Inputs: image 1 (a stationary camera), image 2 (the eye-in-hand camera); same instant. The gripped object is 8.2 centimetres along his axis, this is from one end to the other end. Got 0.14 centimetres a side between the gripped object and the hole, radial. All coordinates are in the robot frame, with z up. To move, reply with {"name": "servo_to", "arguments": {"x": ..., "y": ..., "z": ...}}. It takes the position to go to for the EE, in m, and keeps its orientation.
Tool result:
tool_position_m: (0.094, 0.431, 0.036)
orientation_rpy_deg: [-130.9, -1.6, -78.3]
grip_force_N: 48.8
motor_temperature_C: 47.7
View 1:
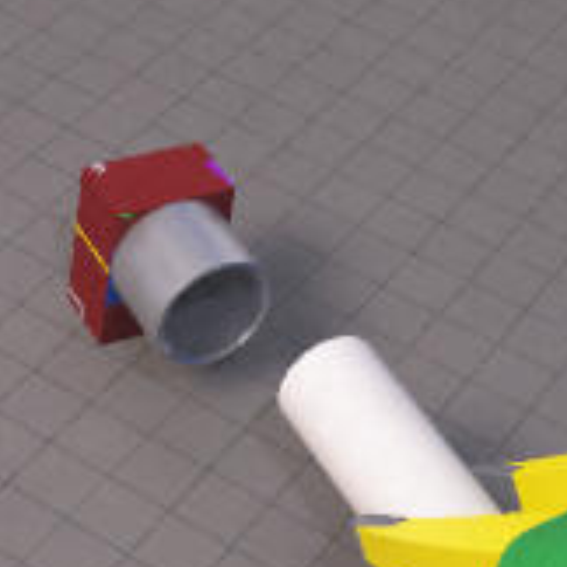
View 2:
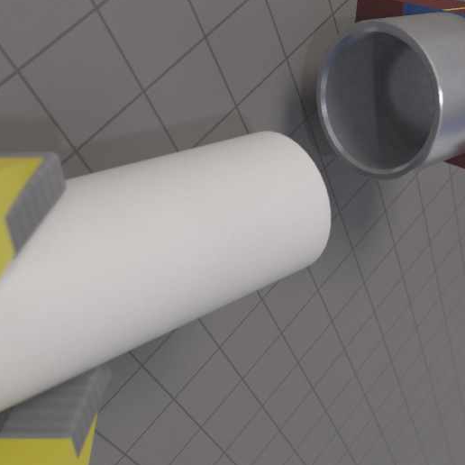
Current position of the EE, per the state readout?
(0.094, 0.431, 0.036)
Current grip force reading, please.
48.8 N
